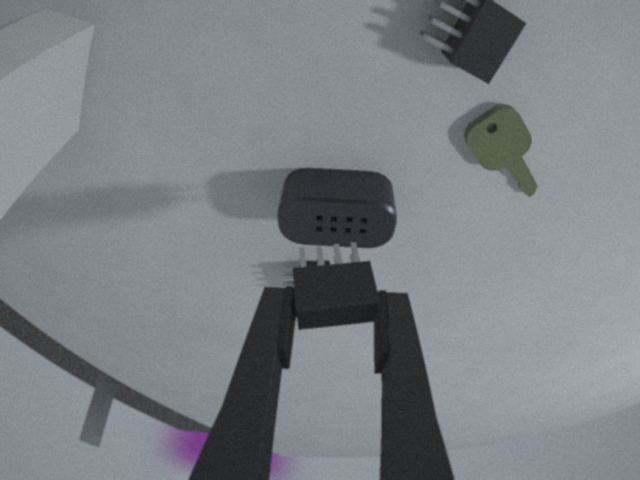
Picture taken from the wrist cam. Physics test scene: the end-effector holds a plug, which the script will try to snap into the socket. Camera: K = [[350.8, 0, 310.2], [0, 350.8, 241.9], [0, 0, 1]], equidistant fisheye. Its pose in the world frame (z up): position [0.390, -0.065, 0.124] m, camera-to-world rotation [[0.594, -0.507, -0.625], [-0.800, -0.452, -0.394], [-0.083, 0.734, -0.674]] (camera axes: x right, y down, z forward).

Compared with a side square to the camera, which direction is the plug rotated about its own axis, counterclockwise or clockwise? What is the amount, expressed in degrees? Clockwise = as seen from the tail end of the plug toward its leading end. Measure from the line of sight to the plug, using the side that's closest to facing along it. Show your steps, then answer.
Across its leading end, its midline runs from (299, 254) to (355, 249)
Square to the camera, that would run from (300, 256) to (355, 247)
So it's rolled about 6° clockwise
=> Clockwise, 6°
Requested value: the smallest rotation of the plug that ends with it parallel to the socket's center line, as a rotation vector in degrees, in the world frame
[-8, -6, 0]
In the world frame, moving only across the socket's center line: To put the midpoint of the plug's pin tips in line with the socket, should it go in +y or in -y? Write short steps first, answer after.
Move right ≈ 3.9 mm, along [0.61, -0.79, 0.00]
Move away from the camera ≈ 3.9 mm, along [-0.79, -0.61, 0.00]
y: 3.9 × -0.79 + 3.9 × -0.61 = -5.5 mm
=> -y
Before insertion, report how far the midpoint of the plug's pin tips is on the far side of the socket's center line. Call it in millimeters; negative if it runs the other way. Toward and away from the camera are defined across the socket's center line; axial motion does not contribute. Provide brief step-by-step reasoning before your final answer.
Leading end at (327, 252), socket at (341, 225)
Gap along the axis ≈ 15.8 mm
Pushed straight in, it lands at (330, 216)
Its miss has a component of 8.4 px toward the camera
Scale that way ≈ 2.16 px/mm
Offset = 8.4 / 2.16 = 3.9 mm
=> -3.9
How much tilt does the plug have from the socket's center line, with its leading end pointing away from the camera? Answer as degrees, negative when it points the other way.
-1
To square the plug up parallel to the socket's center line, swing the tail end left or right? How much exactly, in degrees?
Left, 10°
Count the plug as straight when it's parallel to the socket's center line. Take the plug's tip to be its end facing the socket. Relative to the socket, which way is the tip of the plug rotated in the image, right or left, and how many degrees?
Left, 10 degrees
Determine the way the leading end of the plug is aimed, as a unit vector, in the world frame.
[-0.10, 0.14, -0.99]
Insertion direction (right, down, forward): [0.08, -0.73, 0.67]
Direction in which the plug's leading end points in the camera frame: [-0.09, -0.74, 0.67]
